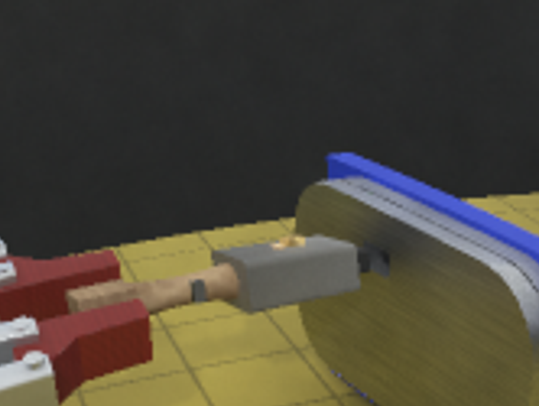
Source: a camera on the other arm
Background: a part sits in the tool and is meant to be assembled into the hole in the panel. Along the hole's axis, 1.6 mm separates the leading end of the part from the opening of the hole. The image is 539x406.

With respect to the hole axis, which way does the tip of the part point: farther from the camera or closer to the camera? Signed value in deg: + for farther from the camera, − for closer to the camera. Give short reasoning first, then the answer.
If it were straight, the part would be seen about 61° from end-on
It's seen about 67° from end-on
Its tail end leans 67 - 61 = 6° farther from the camera, so its tip points closer to the camera
Answer: -6
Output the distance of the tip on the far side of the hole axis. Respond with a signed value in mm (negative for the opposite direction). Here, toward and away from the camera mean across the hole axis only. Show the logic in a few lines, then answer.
Tip at x=360, y=258, hole at x=376, y=259
Gap along the axis ≈ 1.6 mm
Pushed straight in, it lands at x=366, y=257
Its miss has a component of 9.1 px farther from the camera
Scale that way ≈ 2.02 px/mm
Offset = 9.1 / 2.02 = 4.5 mm
Answer: 4.5
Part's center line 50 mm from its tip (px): x=166, y=294
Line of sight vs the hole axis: 60°
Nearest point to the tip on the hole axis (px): x=370, y=260
